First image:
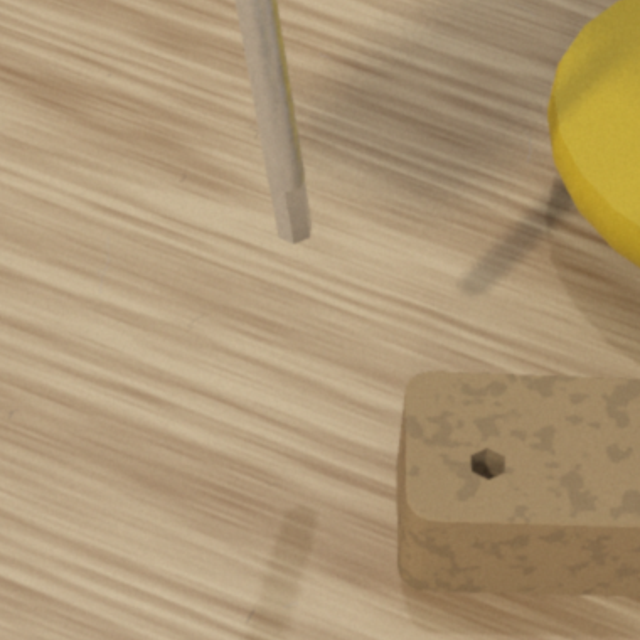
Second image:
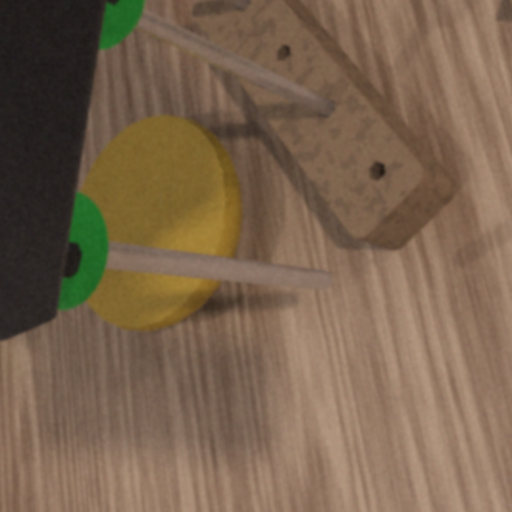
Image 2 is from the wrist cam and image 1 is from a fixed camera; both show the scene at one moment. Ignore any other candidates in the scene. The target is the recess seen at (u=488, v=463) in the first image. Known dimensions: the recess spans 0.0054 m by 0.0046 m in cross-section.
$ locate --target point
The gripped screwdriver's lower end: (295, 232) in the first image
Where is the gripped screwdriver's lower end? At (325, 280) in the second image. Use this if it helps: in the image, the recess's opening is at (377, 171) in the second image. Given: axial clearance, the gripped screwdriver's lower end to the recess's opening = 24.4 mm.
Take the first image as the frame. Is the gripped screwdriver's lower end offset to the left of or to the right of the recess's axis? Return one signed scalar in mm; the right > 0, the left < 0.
-28.4
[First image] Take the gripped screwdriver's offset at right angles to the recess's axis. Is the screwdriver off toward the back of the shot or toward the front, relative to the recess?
Toward the back
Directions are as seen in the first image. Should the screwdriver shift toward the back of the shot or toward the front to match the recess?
Toward the front
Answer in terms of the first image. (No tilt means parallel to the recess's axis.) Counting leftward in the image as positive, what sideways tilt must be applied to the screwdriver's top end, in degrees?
-8°
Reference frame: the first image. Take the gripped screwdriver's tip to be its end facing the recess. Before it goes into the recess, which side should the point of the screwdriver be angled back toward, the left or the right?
It should be angled back toward the left.
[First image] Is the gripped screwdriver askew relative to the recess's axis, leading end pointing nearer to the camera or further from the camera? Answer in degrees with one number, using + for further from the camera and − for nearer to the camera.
1
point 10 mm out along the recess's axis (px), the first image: (496, 418)
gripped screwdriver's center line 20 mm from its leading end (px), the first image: (276, 120)
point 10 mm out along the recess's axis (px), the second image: (354, 161)
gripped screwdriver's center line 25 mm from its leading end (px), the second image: (265, 273)
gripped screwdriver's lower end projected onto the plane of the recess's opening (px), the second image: (383, 296)
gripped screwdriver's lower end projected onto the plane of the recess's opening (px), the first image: (290, 352)
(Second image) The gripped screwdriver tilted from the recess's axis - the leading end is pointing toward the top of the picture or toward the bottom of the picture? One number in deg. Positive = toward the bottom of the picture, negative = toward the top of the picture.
-4
